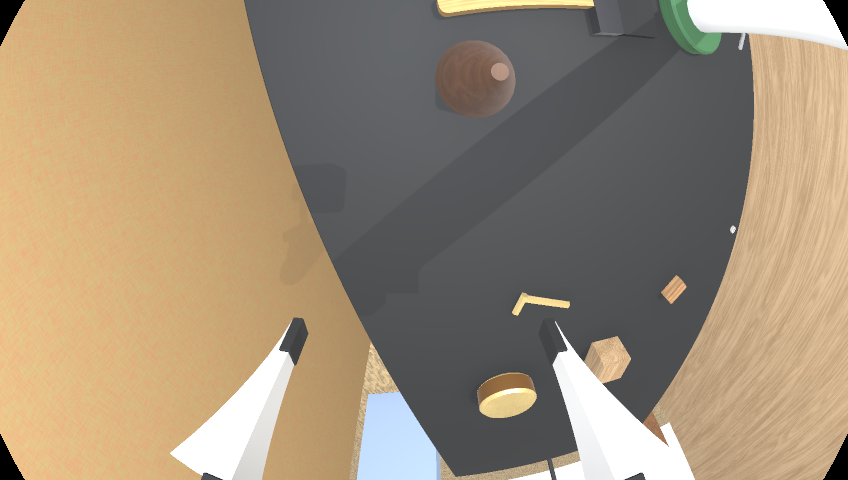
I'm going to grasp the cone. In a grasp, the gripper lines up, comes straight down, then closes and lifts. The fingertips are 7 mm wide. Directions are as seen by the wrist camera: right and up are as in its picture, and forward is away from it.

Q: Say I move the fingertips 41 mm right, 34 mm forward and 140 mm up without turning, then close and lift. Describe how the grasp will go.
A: It's held firmly, and lifts cleanly.

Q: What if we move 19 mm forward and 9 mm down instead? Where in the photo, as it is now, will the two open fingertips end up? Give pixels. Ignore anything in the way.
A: (321, 332) and (525, 332)

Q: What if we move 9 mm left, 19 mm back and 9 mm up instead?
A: (265, 314) and (538, 318)
